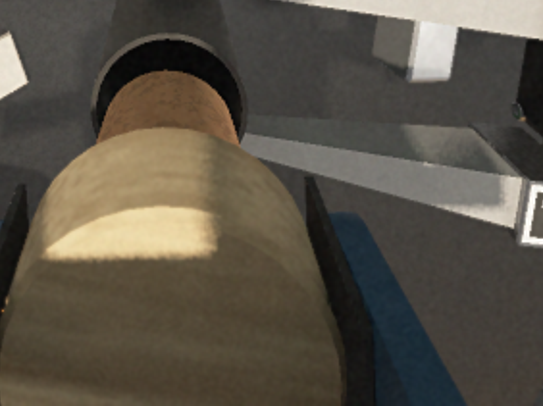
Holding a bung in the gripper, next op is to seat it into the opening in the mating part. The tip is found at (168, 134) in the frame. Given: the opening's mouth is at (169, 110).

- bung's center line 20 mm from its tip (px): (168, 211)
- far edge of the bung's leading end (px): (168, 196)
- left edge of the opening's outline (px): (96, 109)
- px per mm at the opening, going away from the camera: 4.6
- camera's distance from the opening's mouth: 12.3 cm
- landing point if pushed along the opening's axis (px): (168, 126)
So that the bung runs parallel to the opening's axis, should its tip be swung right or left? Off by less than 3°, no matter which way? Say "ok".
ok
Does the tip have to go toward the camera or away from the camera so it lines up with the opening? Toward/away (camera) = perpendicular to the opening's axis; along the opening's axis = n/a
toward
